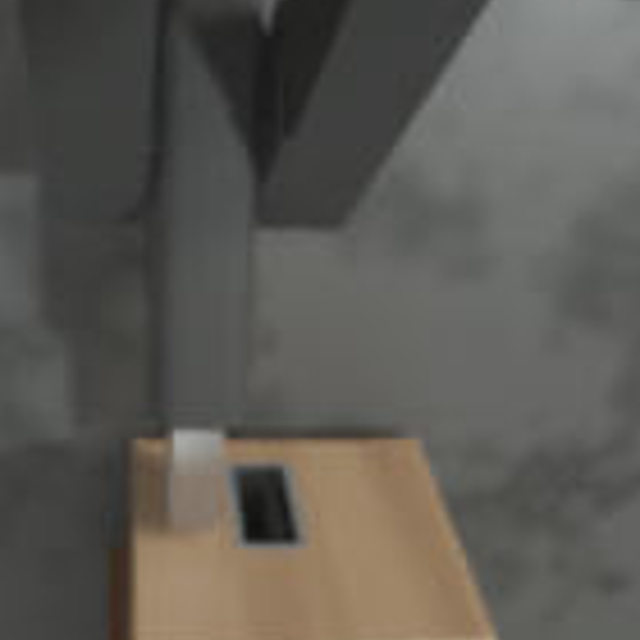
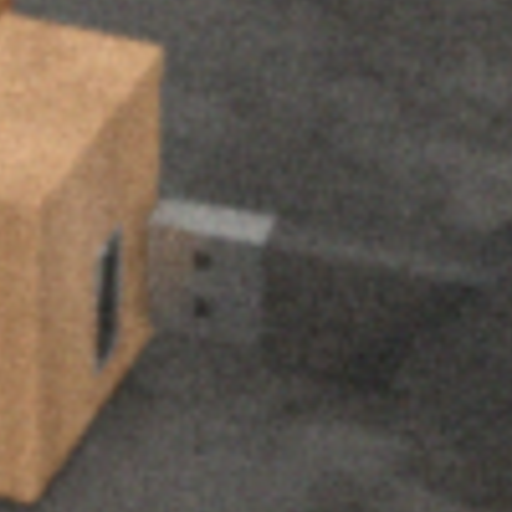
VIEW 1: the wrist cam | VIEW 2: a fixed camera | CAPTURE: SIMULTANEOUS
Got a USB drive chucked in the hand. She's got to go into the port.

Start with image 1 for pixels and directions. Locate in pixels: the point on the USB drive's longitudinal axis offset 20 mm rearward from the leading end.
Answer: [197, 304]
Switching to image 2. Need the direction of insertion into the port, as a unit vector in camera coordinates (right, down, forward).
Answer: [-0.93, -0.22, 0.30]
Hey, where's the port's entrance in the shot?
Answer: [107, 301]
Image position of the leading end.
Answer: [153, 262]
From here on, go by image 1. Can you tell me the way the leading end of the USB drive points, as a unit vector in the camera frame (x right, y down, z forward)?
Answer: [0.00, 0.92, 0.39]
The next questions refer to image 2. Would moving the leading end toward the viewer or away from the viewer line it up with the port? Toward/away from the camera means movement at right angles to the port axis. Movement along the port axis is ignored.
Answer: toward
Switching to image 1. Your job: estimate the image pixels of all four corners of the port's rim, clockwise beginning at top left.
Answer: [232, 466], [282, 466], [299, 543], [243, 544]
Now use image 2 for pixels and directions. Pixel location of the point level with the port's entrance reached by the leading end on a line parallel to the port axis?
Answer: [135, 258]
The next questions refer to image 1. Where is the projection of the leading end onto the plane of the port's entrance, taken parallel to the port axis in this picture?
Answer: [190, 506]
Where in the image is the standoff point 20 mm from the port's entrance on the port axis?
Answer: [282, 318]
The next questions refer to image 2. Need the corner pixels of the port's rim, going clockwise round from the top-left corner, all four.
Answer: [119, 230], [116, 342], [96, 371], [98, 258]
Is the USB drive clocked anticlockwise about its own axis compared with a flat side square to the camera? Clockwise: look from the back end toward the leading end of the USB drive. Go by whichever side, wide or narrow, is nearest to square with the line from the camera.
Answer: yes
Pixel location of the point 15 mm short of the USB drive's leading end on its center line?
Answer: [306, 290]
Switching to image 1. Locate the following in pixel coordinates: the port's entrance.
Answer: [264, 503]
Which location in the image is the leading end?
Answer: [191, 491]
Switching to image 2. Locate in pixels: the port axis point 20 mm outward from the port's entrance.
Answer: [311, 349]
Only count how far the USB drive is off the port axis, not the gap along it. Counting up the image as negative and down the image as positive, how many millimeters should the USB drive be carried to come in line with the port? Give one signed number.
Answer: +4.5 mm
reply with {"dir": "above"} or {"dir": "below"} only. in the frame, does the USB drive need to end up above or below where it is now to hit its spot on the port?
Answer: {"dir": "below"}
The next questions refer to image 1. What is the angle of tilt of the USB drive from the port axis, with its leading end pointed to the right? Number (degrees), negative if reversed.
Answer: +1
